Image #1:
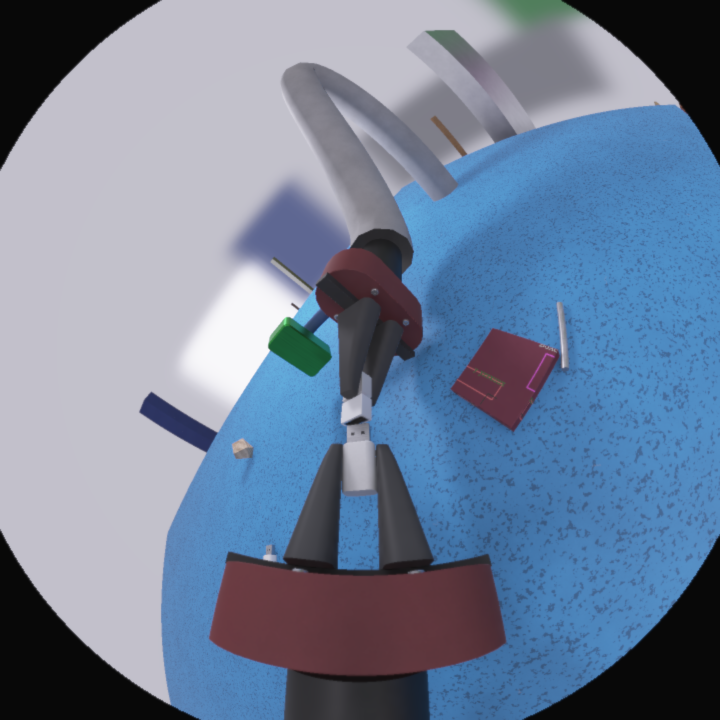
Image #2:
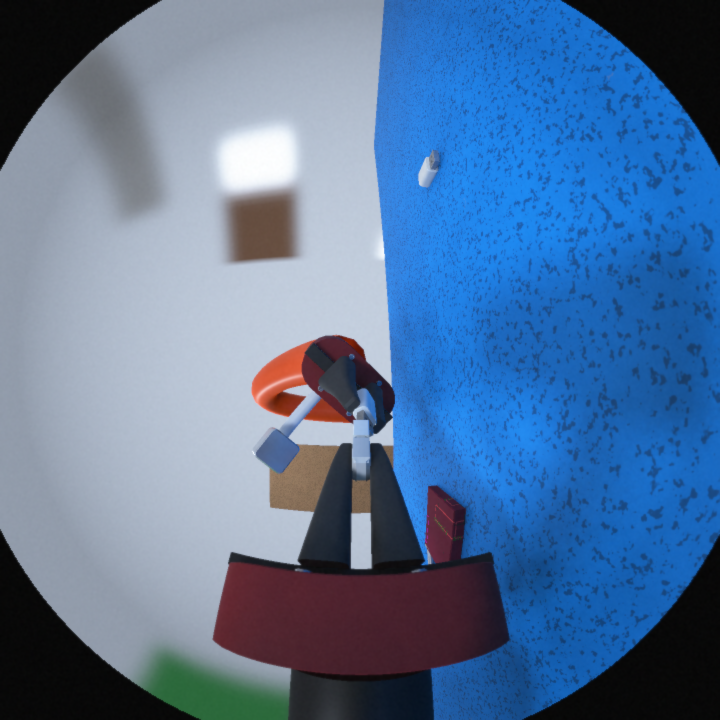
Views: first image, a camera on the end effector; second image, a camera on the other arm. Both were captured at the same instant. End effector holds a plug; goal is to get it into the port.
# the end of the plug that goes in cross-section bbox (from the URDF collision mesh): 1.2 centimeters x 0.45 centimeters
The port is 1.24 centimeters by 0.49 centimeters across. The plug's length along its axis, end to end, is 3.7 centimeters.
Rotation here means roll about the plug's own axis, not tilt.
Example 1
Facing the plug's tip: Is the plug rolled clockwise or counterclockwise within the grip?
Clockwise
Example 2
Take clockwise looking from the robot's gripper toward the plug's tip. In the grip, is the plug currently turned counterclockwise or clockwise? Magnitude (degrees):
Counterclockwise, 14 degrees
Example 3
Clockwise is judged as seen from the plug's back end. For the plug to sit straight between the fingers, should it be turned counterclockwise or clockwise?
Clockwise
